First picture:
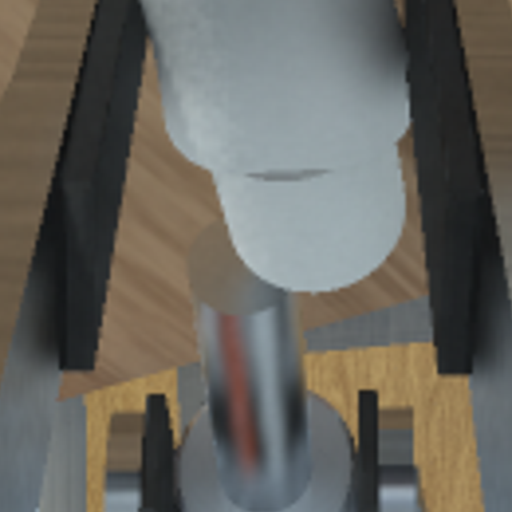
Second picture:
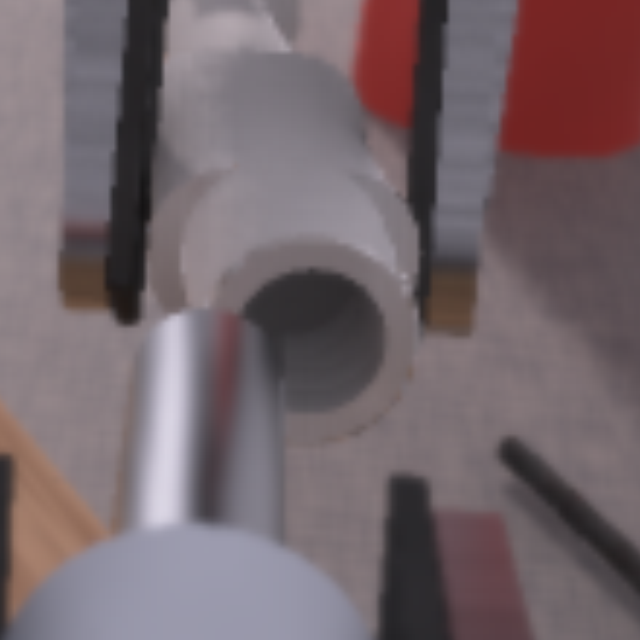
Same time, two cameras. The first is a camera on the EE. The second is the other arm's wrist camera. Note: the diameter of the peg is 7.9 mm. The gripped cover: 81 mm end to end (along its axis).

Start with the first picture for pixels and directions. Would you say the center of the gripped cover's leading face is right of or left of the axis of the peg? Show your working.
Leading end at (317, 211), peg at (243, 263)
Gap along the axis ≈ 7.1 mm
Pushed straight on, it lands at (319, 260)
Its miss has a component of 76.7 px right
Scale that way ≈ 14.27 px/mm
Offset = 76.7 / 14.27 = 5.4 mm
=> right
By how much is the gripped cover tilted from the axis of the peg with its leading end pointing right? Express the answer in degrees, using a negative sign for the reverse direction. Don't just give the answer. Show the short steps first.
Leading end at (317, 211)
20 mm back along its center line: (280, 51)
If it were straight, that would be at (309, 51)
The difference has a component of 29.1 px left
At about 16.55 px/mm, that's 29.1 / 16.55 = 1.8 mm
Its back end leans asin(1.8 / 20) = 5° that way, so its leading end points right
=> 5
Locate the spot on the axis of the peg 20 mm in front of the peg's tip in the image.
(227, 115)
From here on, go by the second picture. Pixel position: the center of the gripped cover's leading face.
(310, 342)
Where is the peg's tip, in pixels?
(206, 381)
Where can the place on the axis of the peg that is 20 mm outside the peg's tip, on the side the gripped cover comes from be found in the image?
(213, 260)
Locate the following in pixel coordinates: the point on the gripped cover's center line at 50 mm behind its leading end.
(237, 99)
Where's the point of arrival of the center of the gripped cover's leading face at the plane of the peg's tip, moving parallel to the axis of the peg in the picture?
(311, 388)
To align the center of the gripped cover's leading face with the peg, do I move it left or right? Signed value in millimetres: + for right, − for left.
-5.4
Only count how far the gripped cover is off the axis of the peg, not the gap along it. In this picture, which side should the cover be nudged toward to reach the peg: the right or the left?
It should be nudged toward the left.
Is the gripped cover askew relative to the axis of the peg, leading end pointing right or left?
right
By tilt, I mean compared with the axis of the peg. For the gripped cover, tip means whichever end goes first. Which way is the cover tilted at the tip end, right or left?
Right
